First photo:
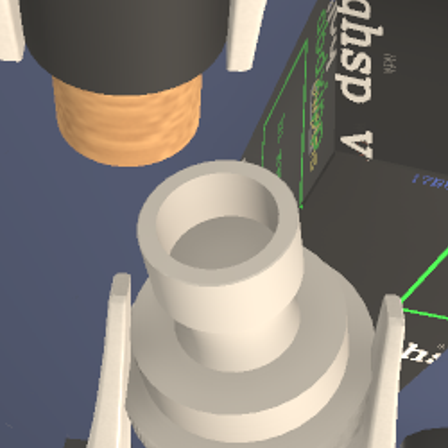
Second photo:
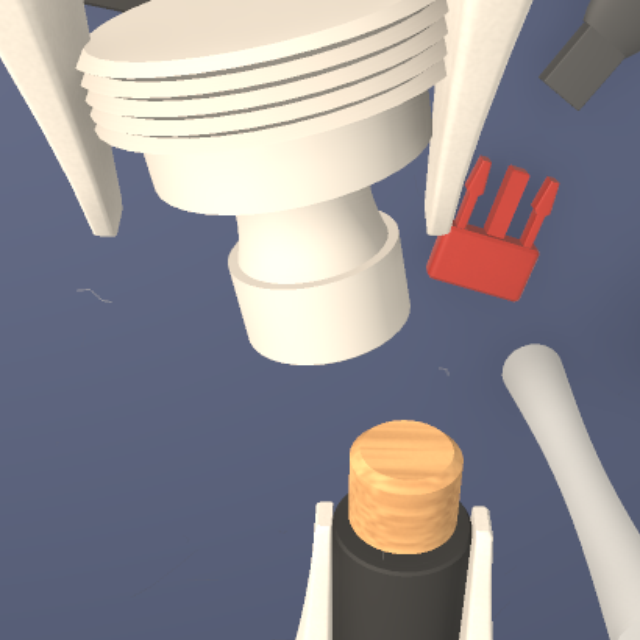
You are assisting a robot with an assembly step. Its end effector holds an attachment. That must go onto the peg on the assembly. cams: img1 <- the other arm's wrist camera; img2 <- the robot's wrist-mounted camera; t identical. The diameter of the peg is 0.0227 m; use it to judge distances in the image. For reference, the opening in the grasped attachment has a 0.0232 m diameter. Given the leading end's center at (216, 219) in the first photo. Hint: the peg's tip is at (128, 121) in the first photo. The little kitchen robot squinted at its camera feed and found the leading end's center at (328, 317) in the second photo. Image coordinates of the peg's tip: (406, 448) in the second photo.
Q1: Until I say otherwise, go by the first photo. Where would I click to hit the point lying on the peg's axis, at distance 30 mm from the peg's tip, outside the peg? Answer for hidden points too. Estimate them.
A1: (131, 234)
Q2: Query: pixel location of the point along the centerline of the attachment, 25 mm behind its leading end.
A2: (232, 296)
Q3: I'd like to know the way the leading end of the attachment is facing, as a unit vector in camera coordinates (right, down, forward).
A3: [-0.14, -0.62, -0.77]
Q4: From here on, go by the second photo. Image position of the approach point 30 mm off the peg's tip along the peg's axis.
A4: (414, 319)
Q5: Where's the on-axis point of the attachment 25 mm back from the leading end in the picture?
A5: (301, 193)
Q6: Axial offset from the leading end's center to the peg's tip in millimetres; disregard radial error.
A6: 28.1 mm
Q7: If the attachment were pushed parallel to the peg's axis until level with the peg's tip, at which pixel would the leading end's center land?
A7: (328, 437)
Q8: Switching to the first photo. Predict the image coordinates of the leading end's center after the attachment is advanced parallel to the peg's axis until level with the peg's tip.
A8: (225, 112)
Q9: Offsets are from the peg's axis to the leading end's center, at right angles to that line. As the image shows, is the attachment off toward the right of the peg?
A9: Yes
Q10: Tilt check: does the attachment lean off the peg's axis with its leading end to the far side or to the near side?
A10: Far side
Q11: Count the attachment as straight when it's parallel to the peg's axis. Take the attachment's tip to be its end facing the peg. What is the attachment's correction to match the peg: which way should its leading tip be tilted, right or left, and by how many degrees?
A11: Right, 10 degrees
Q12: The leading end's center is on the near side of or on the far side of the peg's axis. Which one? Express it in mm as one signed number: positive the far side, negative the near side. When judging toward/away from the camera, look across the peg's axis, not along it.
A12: +2.7
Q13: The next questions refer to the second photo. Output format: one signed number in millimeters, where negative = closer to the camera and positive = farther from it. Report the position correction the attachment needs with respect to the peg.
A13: -2.8
